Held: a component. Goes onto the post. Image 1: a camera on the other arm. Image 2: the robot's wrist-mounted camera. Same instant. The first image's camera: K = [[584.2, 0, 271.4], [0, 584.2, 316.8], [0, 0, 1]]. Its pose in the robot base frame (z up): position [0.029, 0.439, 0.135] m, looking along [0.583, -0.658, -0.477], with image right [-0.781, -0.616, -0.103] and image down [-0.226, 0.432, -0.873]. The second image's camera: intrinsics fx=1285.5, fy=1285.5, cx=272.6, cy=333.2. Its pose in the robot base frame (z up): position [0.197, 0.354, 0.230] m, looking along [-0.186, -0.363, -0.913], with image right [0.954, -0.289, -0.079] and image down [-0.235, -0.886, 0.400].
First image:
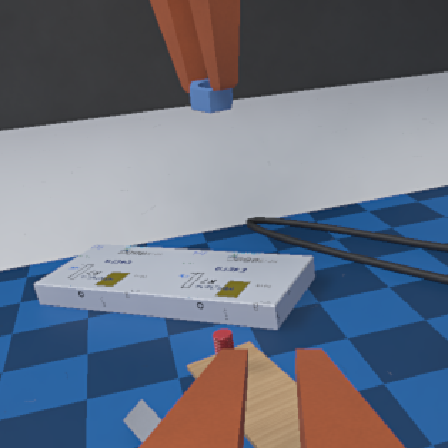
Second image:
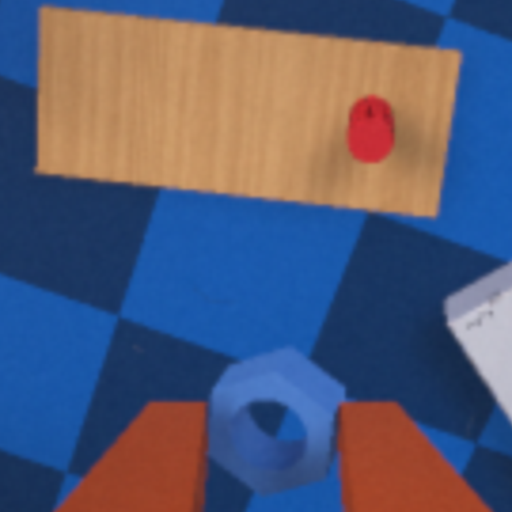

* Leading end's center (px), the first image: (212, 106)
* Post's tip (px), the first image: (222, 333)
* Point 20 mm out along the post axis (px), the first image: (214, 288)
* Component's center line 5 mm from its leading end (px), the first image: (211, 90)
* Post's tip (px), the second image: (370, 141)
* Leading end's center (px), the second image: (284, 406)
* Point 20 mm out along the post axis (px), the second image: (369, 176)
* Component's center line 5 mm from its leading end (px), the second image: (273, 427)
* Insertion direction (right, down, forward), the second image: [0.08, -0.40, 0.91]
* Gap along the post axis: 87 mm
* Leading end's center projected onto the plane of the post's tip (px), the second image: (320, 175)
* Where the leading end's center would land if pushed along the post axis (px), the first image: (245, 335)
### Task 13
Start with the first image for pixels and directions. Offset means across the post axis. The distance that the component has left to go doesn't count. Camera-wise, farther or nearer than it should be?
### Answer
Nearer
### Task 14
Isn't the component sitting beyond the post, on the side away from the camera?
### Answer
No
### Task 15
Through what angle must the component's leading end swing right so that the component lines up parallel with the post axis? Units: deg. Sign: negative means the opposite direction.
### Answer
4.1
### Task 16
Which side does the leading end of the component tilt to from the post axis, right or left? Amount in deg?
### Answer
Left, 4.1°
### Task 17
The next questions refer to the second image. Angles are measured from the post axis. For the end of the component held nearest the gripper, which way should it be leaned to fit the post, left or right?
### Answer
right
